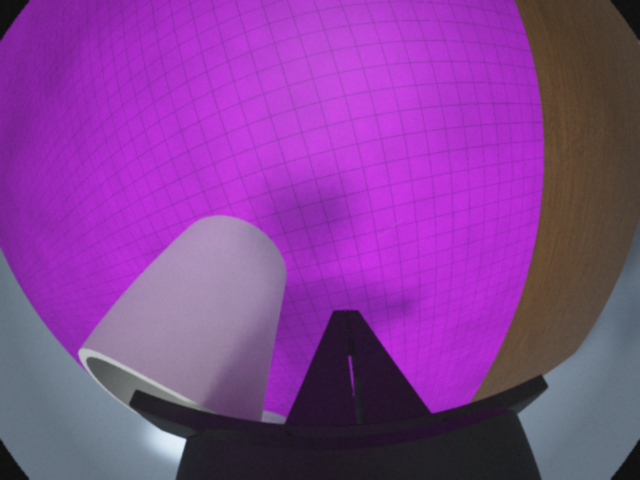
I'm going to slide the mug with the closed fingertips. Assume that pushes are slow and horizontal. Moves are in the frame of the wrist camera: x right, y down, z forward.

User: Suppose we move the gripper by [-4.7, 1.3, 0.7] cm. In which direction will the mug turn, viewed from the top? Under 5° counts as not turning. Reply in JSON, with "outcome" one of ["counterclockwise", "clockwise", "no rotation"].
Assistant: {"outcome": "no rotation"}

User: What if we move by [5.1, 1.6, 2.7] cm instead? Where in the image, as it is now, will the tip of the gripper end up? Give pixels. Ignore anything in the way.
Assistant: [431, 320]

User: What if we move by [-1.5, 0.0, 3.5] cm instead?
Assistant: [309, 293]
